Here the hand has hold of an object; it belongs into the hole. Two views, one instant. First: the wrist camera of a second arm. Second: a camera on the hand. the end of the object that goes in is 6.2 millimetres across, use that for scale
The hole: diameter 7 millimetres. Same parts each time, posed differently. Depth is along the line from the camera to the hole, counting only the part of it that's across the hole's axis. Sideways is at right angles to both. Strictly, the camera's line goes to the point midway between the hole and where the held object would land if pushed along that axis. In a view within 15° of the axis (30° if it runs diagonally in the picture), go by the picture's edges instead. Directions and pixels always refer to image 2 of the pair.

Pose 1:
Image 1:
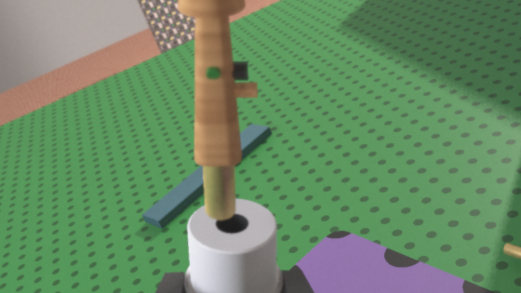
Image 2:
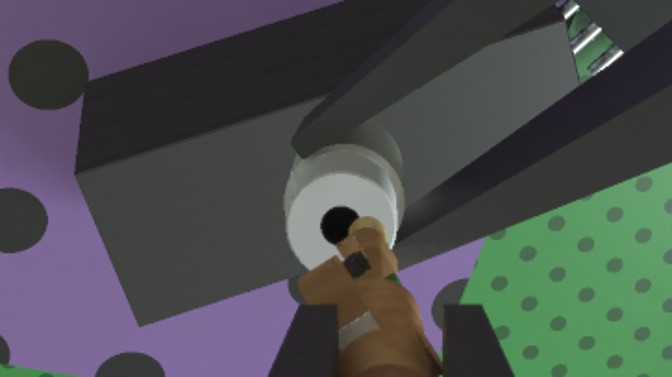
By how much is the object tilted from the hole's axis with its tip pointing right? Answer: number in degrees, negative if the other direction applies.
-3
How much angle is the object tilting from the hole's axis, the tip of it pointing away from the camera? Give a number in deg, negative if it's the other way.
2
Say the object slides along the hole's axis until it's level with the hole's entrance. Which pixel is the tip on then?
(367, 224)

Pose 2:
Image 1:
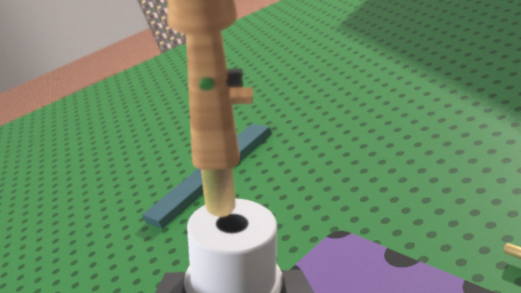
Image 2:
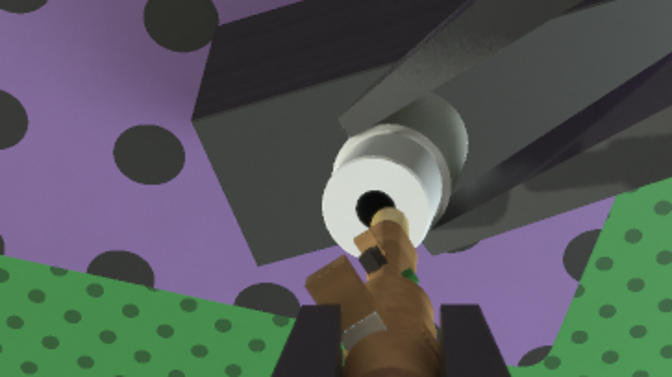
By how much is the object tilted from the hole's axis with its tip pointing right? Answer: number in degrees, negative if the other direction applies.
-7
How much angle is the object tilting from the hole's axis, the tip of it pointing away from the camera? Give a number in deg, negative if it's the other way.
8
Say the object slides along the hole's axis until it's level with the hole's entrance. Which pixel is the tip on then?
(396, 212)

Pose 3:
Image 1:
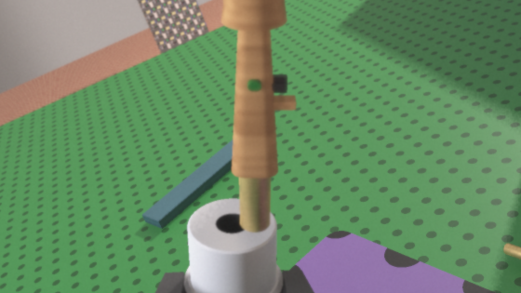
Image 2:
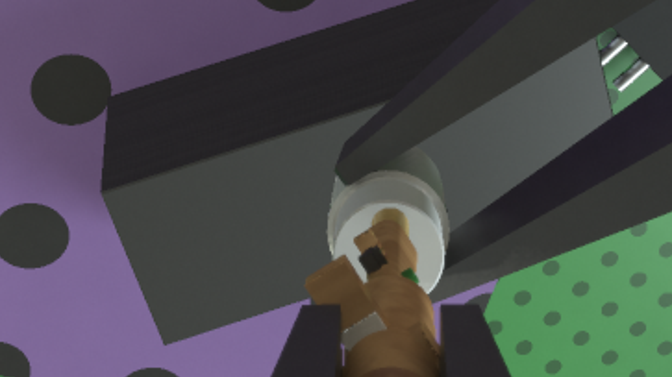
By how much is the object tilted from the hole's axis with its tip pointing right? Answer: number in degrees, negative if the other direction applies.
0
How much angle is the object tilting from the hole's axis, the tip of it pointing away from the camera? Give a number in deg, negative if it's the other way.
0
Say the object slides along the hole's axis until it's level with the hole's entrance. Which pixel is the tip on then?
(389, 221)

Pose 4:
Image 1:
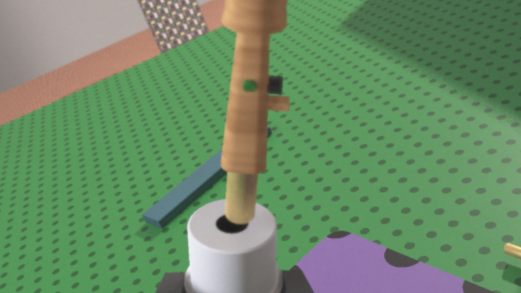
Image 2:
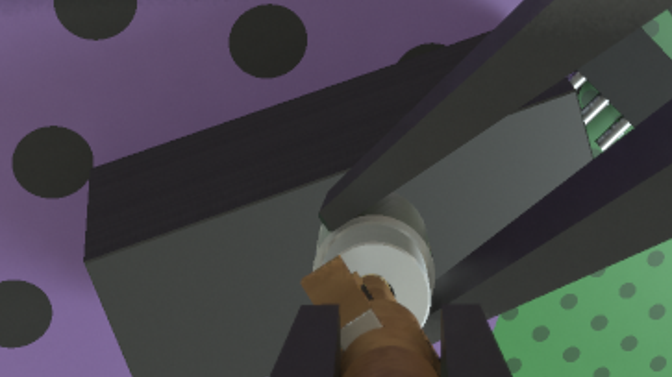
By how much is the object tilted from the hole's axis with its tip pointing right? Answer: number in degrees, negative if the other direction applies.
-1
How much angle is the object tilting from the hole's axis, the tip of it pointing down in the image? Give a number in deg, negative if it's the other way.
6
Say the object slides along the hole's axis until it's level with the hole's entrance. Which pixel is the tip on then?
(371, 288)

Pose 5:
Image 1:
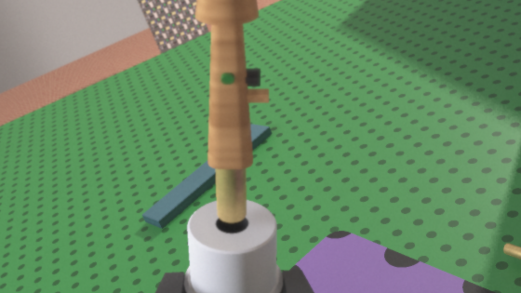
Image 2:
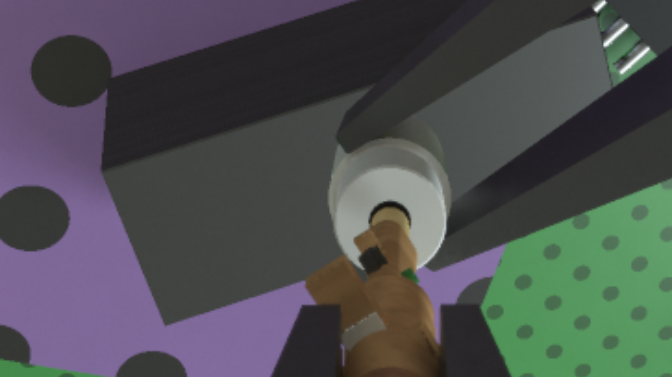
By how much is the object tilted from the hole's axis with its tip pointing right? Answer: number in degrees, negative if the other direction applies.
0
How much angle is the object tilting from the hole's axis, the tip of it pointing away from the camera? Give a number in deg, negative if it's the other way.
0
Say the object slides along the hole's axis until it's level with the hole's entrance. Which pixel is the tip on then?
(389, 221)

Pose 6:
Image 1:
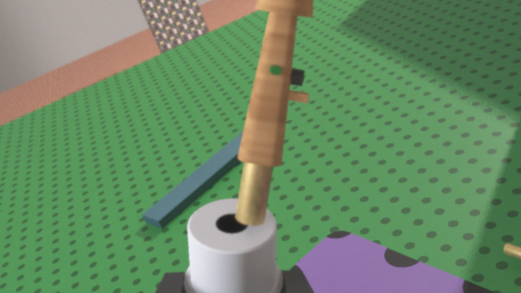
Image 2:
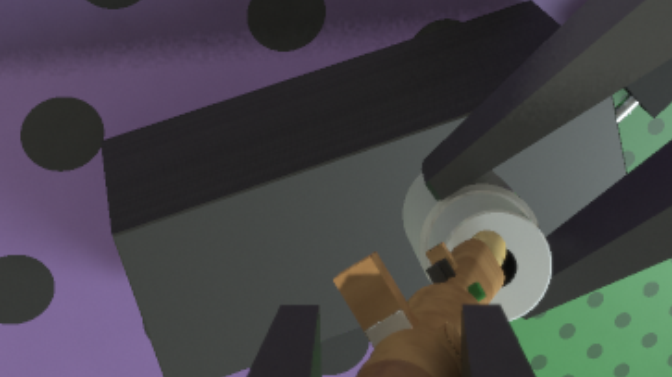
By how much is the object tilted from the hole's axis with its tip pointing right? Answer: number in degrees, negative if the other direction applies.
17
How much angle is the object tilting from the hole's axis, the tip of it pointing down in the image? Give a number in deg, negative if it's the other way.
0
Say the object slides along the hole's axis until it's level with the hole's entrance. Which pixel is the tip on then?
(486, 246)
